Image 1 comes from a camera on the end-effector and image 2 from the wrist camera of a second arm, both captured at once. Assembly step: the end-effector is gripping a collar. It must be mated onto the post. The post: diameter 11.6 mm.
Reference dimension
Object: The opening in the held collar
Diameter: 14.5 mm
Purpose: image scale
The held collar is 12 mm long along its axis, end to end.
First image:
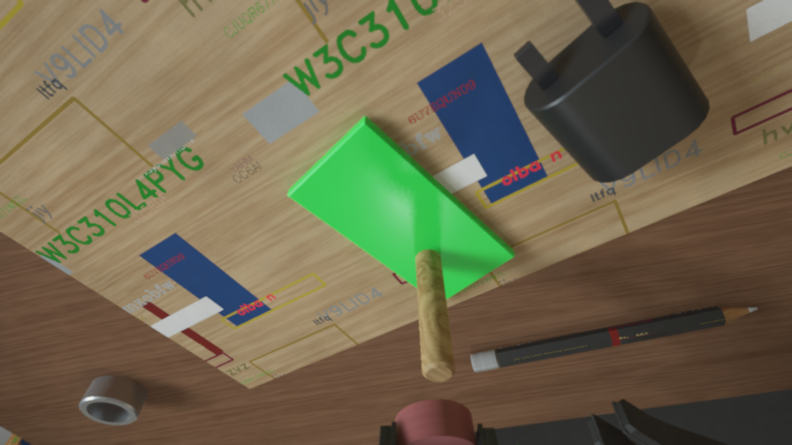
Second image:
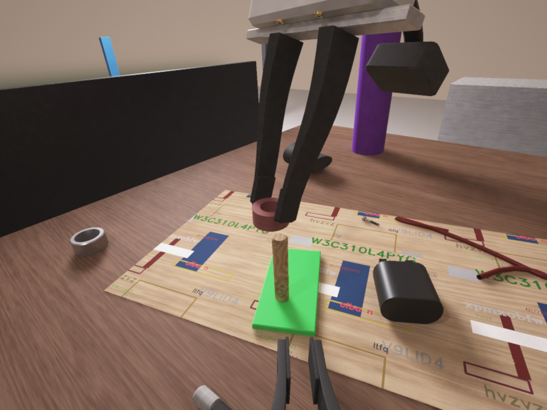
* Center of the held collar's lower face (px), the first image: [433, 419]
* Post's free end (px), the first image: [438, 374]
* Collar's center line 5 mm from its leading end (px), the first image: [434, 434]
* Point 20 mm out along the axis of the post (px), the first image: [444, 431]
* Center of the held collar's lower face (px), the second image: [271, 221]
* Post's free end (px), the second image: [279, 236]
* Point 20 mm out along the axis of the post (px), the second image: [278, 212]
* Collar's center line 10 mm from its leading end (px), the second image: [270, 208]
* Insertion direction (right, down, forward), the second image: [0.04, 0.87, 0.49]
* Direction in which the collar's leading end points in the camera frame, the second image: [0.02, 0.87, 0.50]
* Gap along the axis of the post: 13.6 mm
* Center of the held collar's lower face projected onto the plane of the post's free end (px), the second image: [272, 237]
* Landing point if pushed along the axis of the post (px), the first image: [430, 382]
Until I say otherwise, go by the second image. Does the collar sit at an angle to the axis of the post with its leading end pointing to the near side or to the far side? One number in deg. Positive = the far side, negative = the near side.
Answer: 1
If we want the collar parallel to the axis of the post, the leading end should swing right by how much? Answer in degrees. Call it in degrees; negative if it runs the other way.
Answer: 1
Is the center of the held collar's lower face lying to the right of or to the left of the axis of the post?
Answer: Left
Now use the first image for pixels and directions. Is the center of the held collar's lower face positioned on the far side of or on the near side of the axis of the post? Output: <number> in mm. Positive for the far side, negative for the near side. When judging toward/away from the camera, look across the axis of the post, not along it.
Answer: 4.4
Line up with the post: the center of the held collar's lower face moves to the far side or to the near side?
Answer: Near side
